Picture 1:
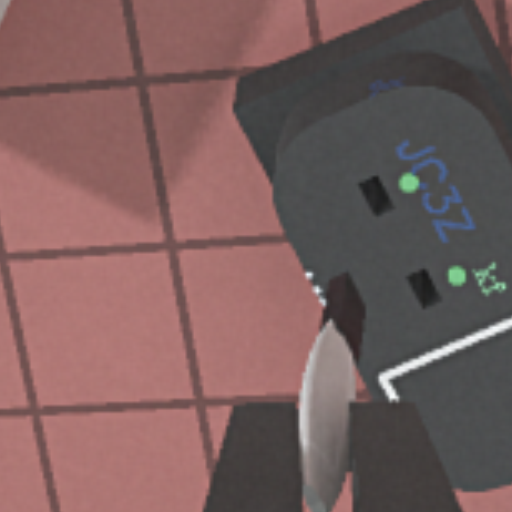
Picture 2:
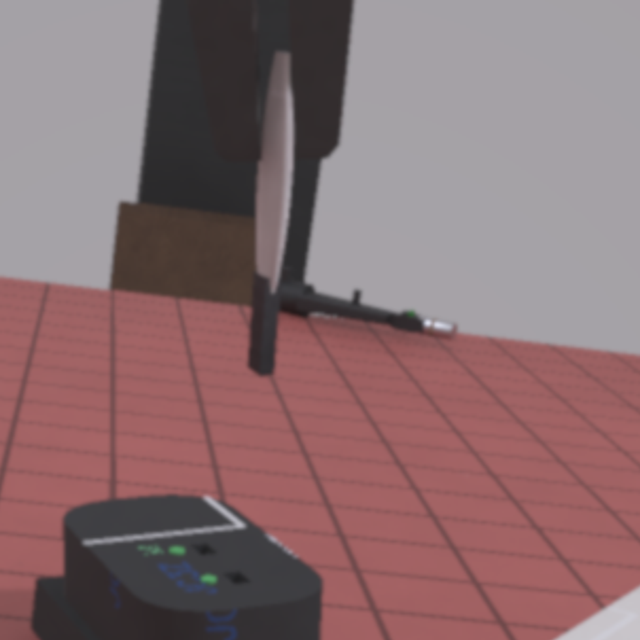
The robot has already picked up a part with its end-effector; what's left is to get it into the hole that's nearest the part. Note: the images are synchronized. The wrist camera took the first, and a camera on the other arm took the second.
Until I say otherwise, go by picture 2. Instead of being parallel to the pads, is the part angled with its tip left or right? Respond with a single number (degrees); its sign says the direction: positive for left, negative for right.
7

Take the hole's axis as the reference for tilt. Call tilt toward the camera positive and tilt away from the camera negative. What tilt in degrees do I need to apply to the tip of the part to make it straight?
+2°

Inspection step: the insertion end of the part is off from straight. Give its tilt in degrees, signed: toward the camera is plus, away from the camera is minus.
-2°

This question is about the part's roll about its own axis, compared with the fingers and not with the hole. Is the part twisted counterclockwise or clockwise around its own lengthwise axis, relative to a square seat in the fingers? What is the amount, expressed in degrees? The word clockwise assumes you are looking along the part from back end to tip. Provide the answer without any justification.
counterclockwise, 26 degrees

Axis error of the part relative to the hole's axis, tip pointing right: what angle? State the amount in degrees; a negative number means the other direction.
-2

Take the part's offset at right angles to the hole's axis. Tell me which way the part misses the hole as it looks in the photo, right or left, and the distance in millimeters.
Right, 2 millimeters

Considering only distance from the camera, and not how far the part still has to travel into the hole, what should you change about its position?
Move it farther from the camera

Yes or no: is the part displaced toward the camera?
Yes

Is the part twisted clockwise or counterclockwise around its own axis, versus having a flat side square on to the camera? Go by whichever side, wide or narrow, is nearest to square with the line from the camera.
counterclockwise
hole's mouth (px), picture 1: [376, 196]
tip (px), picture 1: [347, 292]
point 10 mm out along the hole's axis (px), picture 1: [375, 233]
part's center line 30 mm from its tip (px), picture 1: [323, 444]
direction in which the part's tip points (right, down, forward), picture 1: [0.09, -0.22, 0.97]
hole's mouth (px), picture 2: [236, 577]
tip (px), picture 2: [260, 371]
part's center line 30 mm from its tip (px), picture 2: [277, 130]
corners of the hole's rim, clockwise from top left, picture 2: [222, 573], [239, 571], [251, 582], [234, 584]
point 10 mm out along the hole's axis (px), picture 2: [238, 506]
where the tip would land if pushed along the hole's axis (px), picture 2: [255, 583]
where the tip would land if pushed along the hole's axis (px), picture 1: [353, 178]

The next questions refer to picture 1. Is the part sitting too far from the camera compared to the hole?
No

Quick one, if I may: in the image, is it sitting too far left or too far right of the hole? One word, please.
left

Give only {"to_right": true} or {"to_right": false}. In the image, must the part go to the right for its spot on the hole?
{"to_right": true}
